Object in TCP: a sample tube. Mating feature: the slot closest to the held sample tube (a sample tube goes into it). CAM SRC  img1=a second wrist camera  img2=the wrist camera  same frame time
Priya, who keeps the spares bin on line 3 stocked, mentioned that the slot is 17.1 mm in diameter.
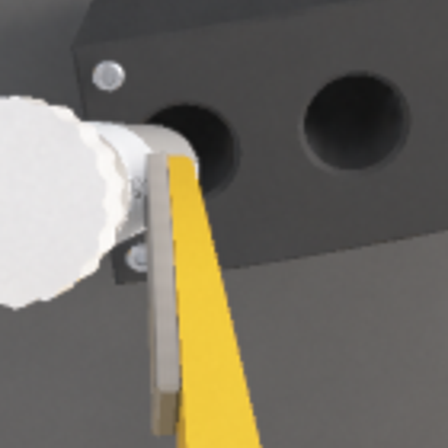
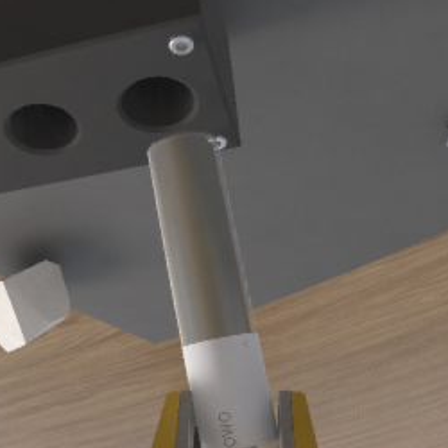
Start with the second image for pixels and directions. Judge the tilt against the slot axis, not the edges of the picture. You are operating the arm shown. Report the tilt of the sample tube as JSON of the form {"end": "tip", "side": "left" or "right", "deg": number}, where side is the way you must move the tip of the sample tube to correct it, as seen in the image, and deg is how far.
{"end": "tip", "side": "right", "deg": 8}
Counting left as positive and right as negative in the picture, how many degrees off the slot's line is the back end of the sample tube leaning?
-8°
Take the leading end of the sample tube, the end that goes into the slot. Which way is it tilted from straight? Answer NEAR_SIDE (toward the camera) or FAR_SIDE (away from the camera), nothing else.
NEAR_SIDE
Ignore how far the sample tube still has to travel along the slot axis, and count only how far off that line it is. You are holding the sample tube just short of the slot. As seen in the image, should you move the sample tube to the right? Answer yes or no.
No
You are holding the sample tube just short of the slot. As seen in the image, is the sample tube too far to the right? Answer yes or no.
Yes
